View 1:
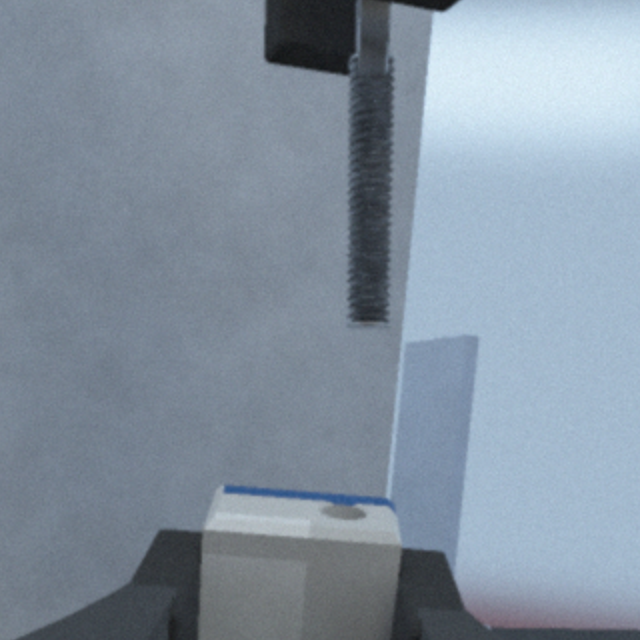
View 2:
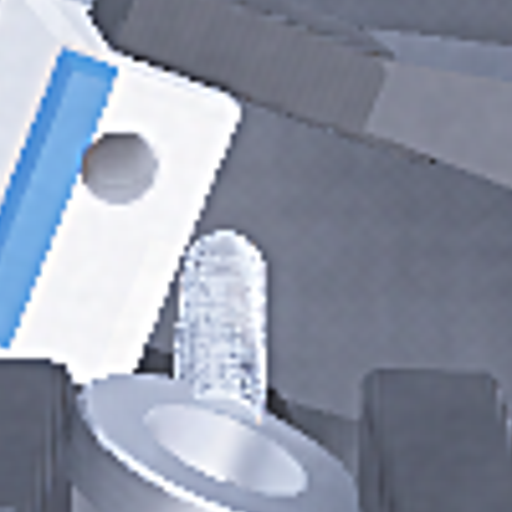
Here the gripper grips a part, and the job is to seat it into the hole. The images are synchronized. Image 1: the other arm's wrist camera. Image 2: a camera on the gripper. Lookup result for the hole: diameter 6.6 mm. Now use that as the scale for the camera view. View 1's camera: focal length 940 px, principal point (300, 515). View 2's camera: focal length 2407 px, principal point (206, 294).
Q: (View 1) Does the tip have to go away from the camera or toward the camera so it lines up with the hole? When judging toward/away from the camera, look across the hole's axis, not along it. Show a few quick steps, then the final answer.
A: View 1: tip at (368, 327), hole at (343, 510)
View 2: tip at (223, 269), hole at (120, 169)
Let g be the gap along the axis, d the offset away from view 1's camera, and s the offset to the right in view 1
s ≈ 0.9 mm
In view 1 it looks 24.1 mm out along the axis: 0.94 g + 0.35 d = 24.1
In view 2 it looks 10.4 mm out along the axis: 0.34 g - 0.81 d - 0.48 s = 10.4
Solving: g = 26.5 mm, d = -2.3 mm
=> Away

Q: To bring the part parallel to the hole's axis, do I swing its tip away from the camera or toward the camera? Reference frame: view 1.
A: Away
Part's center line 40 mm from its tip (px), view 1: (372, 5)
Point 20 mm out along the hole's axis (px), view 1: (357, 372)
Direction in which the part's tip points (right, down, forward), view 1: [-0.01, 0.99, 0.11]
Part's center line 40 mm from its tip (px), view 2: (214, 478)
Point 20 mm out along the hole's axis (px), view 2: (174, 243)
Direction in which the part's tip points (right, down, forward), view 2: [0.02, -0.31, 0.95]
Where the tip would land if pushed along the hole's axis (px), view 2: (146, 168)
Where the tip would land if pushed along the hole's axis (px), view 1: (349, 516)

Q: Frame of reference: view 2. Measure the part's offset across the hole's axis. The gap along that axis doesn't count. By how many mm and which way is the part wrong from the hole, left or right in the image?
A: 2.2 mm right
